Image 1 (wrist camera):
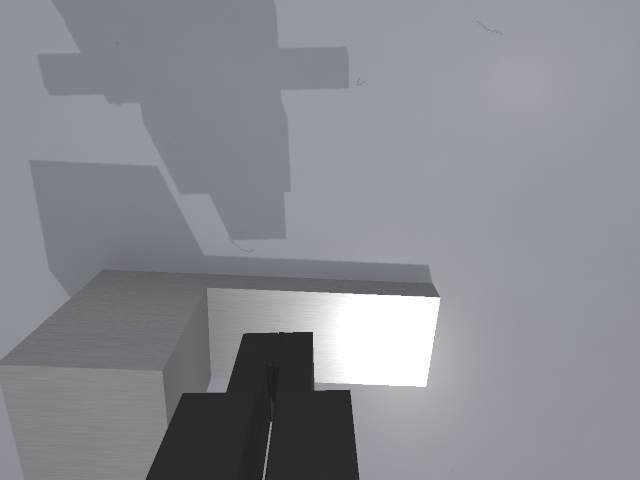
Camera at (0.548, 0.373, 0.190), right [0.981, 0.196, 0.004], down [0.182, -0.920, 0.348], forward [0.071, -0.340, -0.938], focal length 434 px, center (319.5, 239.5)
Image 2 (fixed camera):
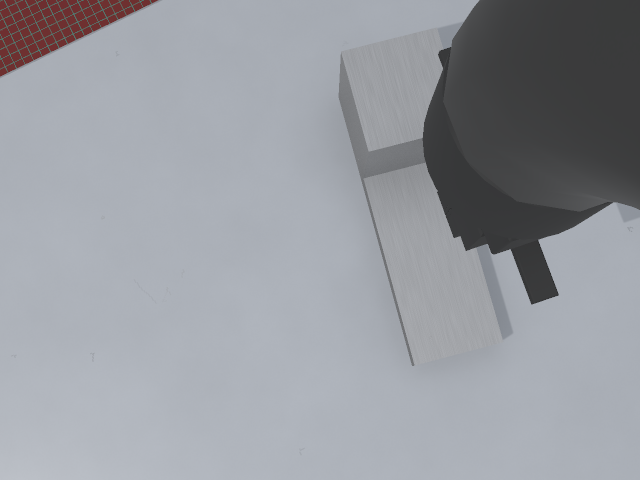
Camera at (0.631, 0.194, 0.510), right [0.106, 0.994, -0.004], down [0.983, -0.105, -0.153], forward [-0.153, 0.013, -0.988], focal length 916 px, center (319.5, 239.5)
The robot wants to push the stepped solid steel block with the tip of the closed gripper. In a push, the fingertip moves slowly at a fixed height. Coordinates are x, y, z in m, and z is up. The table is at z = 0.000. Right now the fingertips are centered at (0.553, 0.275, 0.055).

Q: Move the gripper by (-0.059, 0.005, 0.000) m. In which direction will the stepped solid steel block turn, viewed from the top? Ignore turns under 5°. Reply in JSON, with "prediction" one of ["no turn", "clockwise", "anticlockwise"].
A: {"prediction": "anticlockwise"}

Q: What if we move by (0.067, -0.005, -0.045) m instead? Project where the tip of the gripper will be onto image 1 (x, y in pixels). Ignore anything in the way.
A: (423, 334)

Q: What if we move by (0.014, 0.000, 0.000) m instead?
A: (317, 364)

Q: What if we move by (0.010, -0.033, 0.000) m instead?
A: (290, 430)

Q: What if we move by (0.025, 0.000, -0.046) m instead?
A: (339, 308)
